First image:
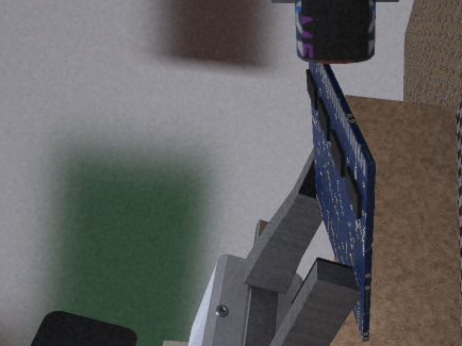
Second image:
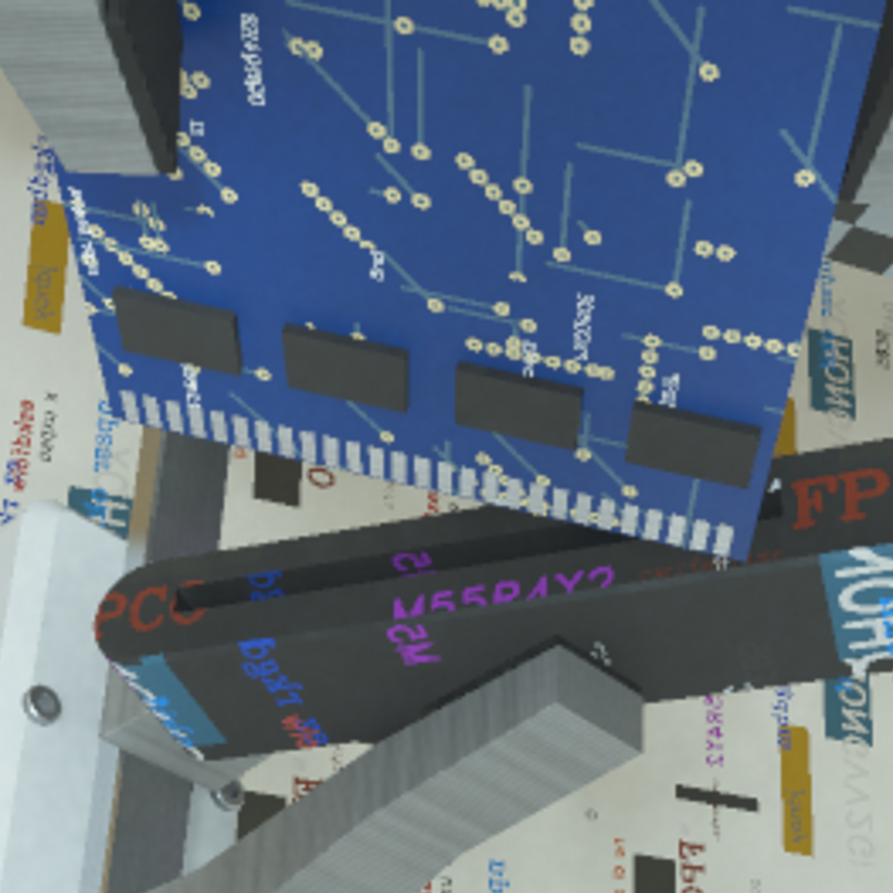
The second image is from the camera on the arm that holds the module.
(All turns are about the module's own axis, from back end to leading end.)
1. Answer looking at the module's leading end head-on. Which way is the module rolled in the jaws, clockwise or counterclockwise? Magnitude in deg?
12.9 degrees counterclockwise
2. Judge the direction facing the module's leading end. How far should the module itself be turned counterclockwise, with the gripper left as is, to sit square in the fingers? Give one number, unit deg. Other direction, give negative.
-12.9
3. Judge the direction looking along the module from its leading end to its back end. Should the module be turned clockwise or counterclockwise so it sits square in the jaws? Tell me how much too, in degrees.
12.9 degrees clockwise
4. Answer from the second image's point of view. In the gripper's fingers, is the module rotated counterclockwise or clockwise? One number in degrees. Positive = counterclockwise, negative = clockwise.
-12.9
